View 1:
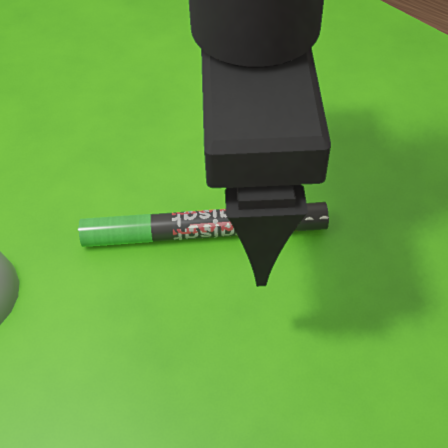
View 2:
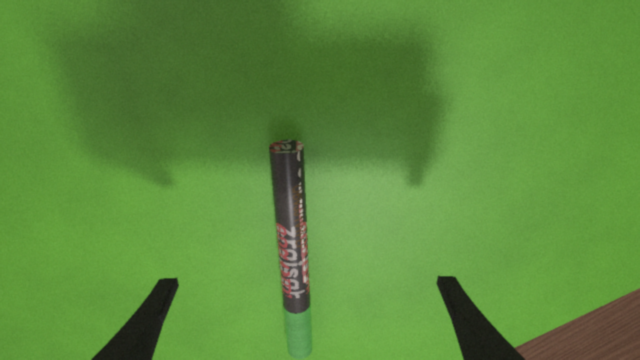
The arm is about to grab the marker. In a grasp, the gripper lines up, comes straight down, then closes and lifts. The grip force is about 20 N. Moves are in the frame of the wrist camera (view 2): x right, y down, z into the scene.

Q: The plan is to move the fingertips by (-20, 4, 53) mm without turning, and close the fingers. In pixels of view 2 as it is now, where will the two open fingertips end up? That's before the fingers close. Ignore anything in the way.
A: (178, 262) and (372, 261)

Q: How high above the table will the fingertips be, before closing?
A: 4 mm

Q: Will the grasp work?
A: Yes

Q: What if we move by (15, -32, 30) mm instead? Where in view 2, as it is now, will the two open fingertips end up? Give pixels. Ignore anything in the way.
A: (231, 201) and (449, 201)

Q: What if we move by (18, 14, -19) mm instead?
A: (207, 333) and (500, 329)
